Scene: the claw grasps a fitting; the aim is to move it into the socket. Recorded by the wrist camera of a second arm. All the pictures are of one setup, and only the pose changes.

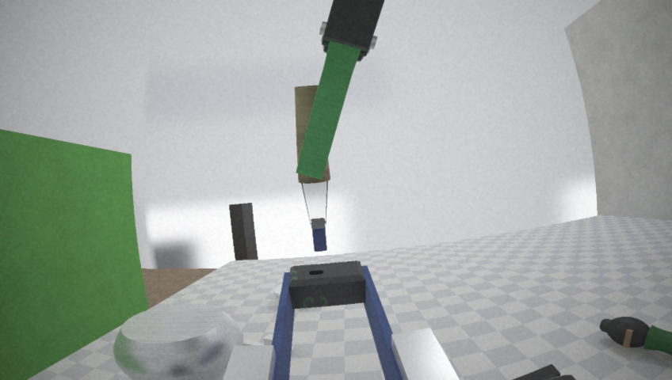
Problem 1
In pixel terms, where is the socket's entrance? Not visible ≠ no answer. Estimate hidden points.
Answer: (316,272)
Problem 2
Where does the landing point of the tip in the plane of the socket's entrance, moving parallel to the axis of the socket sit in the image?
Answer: (322,274)

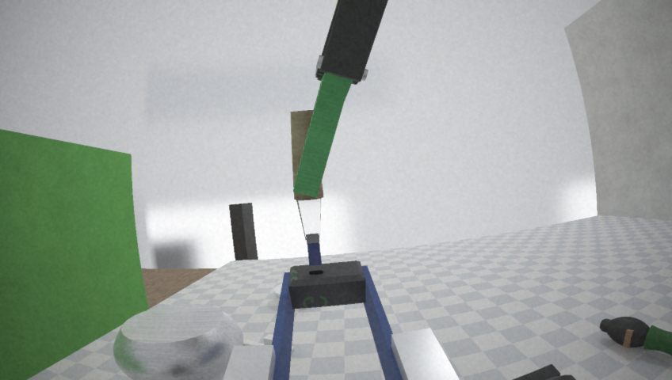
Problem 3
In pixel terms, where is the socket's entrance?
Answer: (316,272)
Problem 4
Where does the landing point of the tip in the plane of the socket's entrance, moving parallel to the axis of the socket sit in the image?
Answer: (316,269)

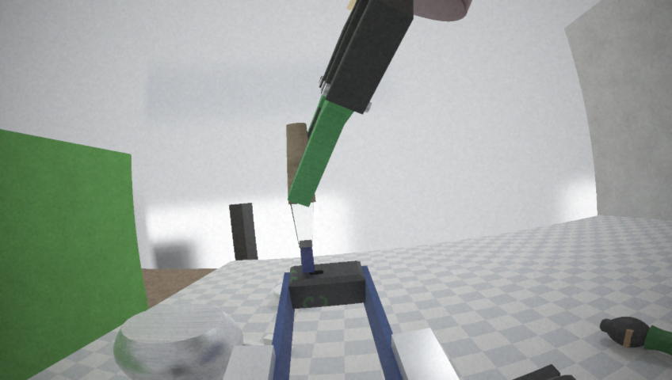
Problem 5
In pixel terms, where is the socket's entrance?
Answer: (316,272)
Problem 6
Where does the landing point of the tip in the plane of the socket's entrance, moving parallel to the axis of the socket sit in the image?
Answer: (308,273)

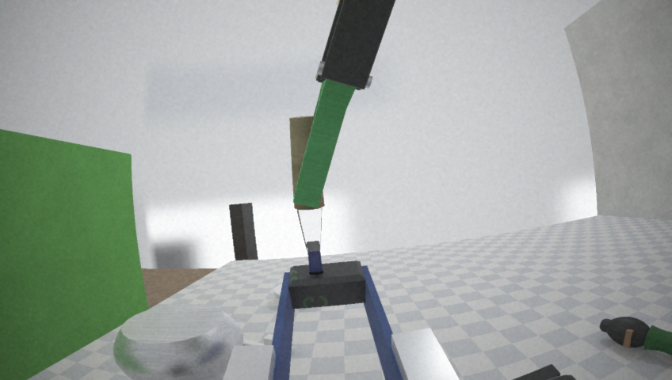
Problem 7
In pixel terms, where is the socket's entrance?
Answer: (316,272)
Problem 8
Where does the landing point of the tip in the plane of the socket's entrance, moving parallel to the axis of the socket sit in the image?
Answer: (316,272)

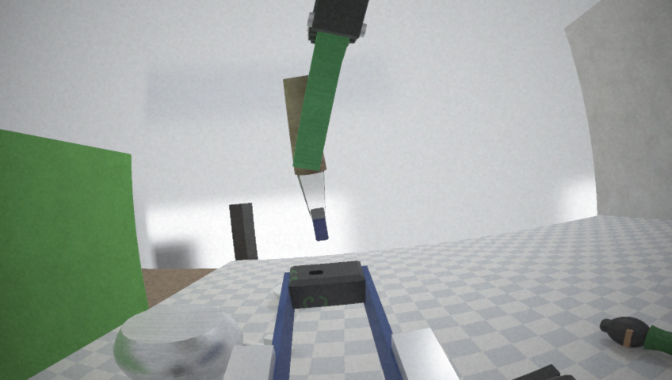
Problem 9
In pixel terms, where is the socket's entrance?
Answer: (316,272)
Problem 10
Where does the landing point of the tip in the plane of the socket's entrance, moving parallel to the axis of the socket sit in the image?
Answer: (325,271)

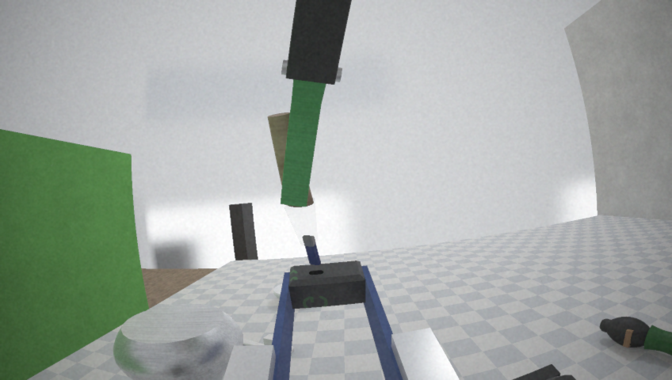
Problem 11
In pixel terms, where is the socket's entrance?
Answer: (316,272)
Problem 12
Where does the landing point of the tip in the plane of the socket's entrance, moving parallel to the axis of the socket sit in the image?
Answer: (316,270)

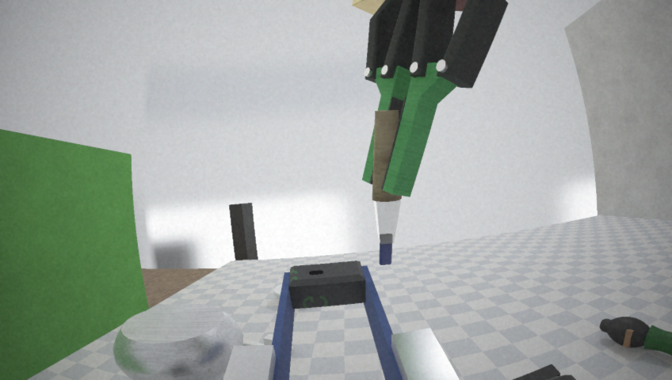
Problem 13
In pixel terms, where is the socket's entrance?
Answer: (316,272)
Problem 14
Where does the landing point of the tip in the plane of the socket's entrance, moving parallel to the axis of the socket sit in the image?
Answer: (385,266)

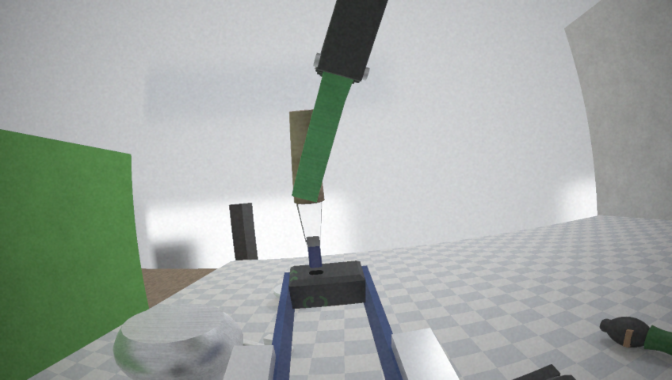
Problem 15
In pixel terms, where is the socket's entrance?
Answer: (316,272)
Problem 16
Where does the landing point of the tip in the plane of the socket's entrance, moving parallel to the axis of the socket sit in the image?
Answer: (316,272)
